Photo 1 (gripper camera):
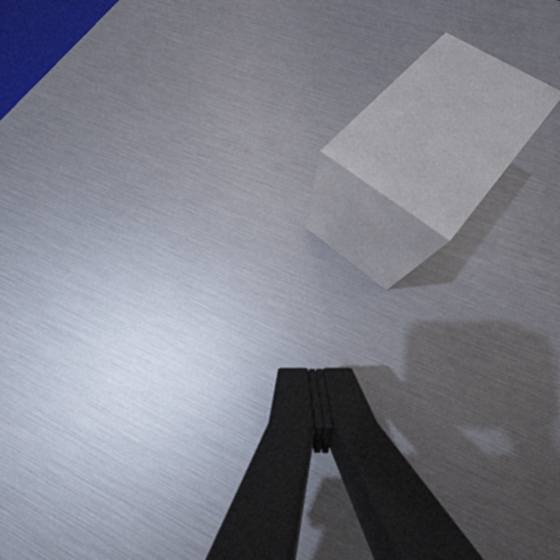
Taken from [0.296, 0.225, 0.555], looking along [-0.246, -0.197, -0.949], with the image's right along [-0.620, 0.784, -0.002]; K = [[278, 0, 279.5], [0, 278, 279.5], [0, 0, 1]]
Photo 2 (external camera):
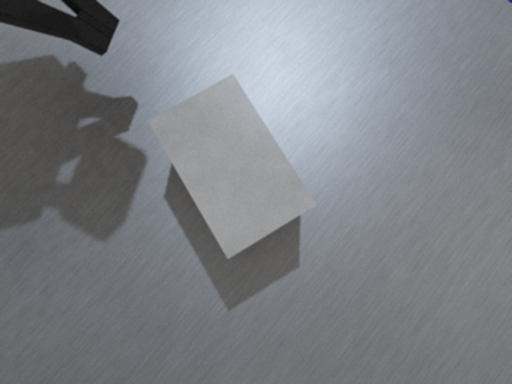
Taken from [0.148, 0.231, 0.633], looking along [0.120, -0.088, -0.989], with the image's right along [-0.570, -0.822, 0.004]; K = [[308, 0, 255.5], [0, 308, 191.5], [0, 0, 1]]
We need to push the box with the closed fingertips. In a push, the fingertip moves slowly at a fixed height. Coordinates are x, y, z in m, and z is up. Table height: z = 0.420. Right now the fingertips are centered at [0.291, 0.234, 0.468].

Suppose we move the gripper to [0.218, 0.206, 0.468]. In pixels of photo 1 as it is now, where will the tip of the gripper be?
[369, 170]

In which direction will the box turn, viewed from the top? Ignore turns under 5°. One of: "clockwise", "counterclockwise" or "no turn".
clockwise

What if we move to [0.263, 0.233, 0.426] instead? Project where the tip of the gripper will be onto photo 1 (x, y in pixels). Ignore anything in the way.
[338, 325]

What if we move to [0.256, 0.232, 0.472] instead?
[375, 281]

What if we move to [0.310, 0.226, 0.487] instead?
[246, 429]

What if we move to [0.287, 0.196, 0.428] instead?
[242, 316]

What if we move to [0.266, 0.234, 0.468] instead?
[362, 313]

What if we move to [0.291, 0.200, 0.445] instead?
[237, 321]

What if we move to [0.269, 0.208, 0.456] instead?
[290, 284]

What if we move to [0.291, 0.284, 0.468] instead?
[469, 507]
